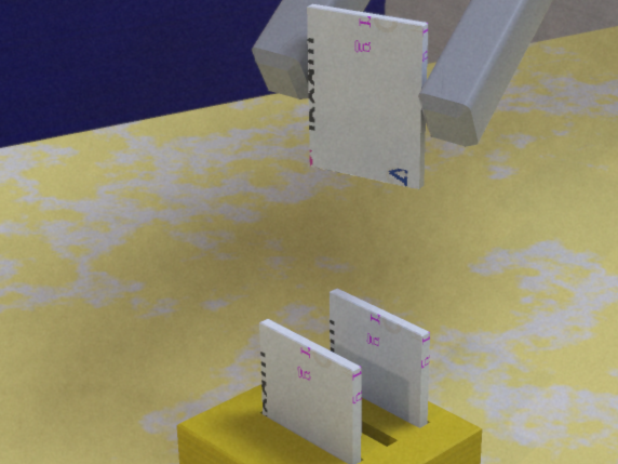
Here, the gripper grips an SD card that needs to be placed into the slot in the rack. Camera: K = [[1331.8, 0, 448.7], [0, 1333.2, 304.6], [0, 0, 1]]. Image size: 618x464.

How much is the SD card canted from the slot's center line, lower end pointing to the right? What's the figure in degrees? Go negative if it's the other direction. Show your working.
Lower end at [366, 176]
30 mm back along its center line: [366, 24]
If it were straight, that would be at [366, 24]
The difference has a component of 0.3 px to the left
At about 5.45 px/mm, that's 0.3 / 5.45 = 0.1 mm
Its top leans asin(0.1 / 30) = 0° that way
=> 0
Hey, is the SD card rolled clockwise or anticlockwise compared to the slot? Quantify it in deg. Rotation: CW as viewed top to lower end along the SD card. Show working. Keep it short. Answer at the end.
Across its lower end, its midline runs from [312, 164] to [421, 188]
Matched to the slot, that would run from [323, 159] to [410, 194]
So it's rolled about 17° anticlockwise
=> 17° anticlockwise
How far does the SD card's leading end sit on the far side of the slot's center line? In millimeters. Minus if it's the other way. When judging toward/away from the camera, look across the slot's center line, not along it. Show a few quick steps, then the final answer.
Lower end at [366, 176], slot at [344, 417]
Gap along the axis ≈ 35.7 mm
Pushed straight in, it lands at [365, 336]
Its miss has a component of 80.4 px further from the camera
Scale that way ≈ 2.62 px/mm
Offset = 80.4 / 2.62 = 30.7 mm
=> 30.7
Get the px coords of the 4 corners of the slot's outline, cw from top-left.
[294, 395], [305, 389], [398, 440], [386, 446]
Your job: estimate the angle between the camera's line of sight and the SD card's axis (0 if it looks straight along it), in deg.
67
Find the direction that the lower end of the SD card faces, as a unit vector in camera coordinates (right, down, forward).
[-0.03, 0.88, 0.47]
